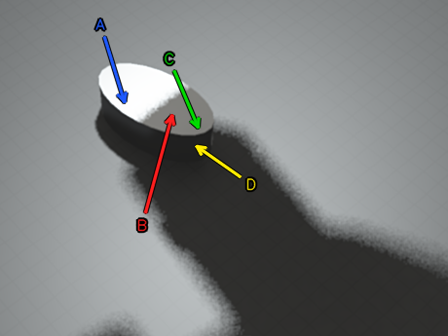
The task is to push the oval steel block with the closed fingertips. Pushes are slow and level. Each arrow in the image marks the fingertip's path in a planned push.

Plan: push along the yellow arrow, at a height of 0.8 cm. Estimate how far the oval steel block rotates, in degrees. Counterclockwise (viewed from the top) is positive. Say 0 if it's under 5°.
0
